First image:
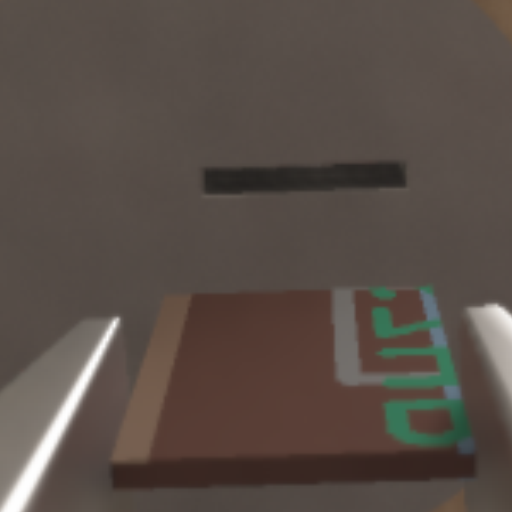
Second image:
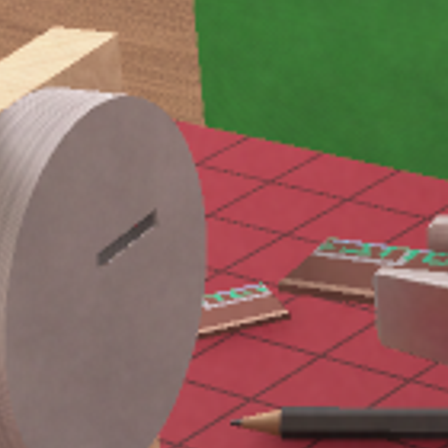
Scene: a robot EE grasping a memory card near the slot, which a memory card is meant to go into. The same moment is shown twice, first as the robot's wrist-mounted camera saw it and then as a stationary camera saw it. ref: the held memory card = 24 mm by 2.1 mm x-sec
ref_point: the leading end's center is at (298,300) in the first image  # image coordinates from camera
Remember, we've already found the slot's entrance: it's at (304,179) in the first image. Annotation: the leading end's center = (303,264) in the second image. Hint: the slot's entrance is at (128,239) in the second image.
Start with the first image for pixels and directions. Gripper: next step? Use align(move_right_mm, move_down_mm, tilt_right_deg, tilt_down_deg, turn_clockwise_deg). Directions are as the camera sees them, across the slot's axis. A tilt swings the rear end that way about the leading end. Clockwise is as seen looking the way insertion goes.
align(0.2, -0.2, 0, 0, 0)
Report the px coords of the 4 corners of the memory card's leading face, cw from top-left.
(165,294), (430,285), (431,307), (166,316)
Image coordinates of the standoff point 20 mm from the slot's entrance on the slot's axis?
(303,226)
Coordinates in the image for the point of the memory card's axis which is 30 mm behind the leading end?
(293,456)
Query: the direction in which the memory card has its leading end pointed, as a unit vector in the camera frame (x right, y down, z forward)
[0.02, -0.15, 0.99]
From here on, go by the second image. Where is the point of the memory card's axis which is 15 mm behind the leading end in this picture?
(368,273)
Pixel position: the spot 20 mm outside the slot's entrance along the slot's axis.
(209,250)
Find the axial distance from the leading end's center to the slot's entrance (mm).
43 mm
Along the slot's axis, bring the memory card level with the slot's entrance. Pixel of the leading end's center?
(127,240)
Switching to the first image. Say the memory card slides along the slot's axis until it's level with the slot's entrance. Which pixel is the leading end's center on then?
(302,181)
